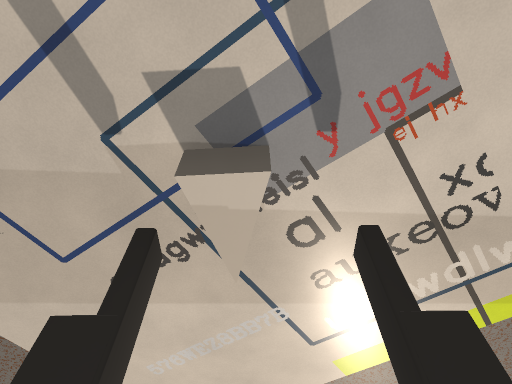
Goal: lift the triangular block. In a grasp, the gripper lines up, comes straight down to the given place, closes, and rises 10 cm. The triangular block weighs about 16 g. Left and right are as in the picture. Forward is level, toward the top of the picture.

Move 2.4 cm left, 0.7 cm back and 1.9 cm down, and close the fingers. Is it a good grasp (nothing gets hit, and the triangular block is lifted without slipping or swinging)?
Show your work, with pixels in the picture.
Open fingertips: (113, 225) and (282, 223)
Their height above the table: 0.8 cm
Way in: clear.
The fingers overlap it by 1.2 cm from their tips.
Width at the pads: 1.6 cm
Once gripped, the pads press on it about 15° from head-on.
Weight: about 16 g
Center of mass: (229, 200), 1.3 cm horizontally from the middle of where it's gripped
The pads can hold that.
Answer: Yes.
